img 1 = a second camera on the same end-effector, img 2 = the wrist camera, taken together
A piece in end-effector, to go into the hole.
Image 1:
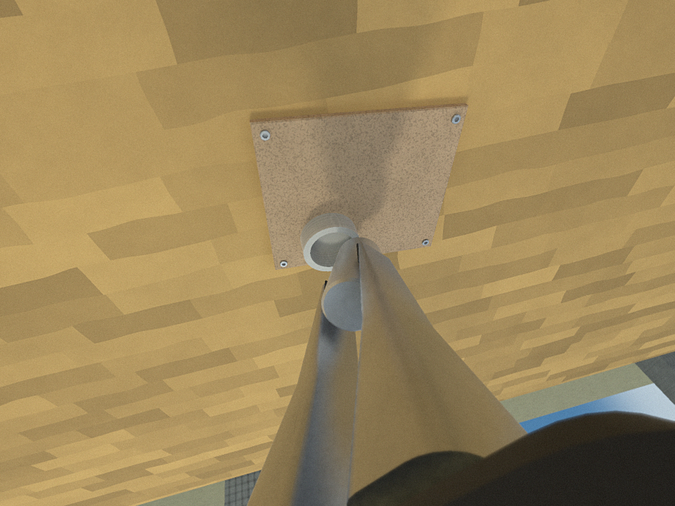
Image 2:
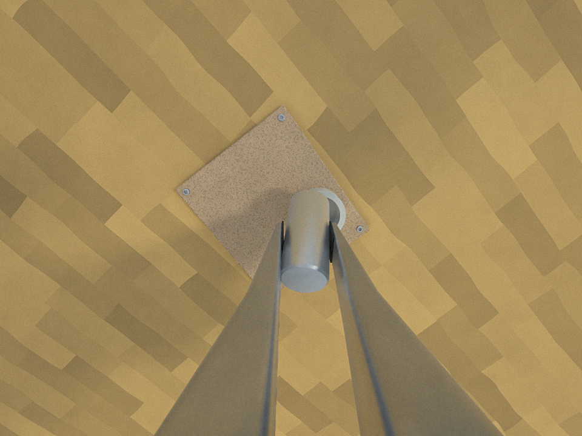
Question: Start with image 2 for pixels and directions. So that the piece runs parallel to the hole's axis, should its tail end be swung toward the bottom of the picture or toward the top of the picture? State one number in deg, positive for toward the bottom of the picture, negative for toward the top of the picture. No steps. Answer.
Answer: -29

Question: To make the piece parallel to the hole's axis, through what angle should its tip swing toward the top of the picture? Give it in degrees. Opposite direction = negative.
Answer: -29

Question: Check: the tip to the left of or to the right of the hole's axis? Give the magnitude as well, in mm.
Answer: 8.0 mm left

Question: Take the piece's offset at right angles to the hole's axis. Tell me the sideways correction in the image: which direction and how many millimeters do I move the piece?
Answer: Right, 8.0 mm

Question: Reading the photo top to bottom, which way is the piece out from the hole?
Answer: Toward the top

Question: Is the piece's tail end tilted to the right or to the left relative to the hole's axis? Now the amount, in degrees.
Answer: 6° left

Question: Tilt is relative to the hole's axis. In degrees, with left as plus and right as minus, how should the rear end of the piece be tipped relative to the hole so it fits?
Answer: -6°
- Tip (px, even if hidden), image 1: [360, 257]
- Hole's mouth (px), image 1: [332, 250]
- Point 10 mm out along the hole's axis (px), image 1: [336, 262]
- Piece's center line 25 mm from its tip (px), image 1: [356, 276]
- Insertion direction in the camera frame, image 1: [-0.22, -0.67, 0.71]
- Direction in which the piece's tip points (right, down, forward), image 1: [0.13, -0.34, 0.93]
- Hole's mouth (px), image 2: [320, 216]
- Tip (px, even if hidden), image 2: [309, 203]
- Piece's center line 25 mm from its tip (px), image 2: [307, 235]
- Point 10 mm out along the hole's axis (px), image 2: [322, 220]
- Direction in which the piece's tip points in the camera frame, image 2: [0.09, -0.71, 0.70]
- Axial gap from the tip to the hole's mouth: 9.1 mm
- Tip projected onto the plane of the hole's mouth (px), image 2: [308, 200]
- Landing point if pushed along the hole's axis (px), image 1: [355, 246]
